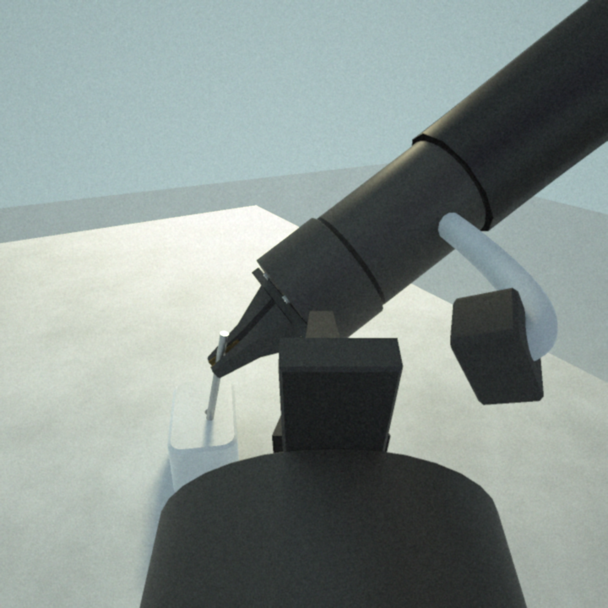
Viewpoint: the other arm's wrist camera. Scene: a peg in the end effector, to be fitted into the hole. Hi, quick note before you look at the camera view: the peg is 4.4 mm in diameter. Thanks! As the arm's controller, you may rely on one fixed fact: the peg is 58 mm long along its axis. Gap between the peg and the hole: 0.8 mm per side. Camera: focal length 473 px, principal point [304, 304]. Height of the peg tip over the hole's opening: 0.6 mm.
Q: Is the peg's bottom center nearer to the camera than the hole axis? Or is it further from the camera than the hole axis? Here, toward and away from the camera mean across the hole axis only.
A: nearer
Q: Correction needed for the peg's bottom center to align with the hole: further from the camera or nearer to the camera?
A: further
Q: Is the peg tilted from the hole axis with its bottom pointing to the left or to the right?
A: left
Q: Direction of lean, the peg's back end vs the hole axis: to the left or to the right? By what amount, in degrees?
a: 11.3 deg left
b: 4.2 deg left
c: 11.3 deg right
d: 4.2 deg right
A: c
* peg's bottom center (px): [209, 418]
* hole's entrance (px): [209, 411]
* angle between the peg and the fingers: 46.7 deg
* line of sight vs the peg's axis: 49.1 deg
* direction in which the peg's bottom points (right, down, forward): [-0.22, 0.88, 0.43]
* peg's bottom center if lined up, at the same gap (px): [209, 410]
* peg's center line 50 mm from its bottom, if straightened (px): [203, 345]
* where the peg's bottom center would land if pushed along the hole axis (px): [209, 418]
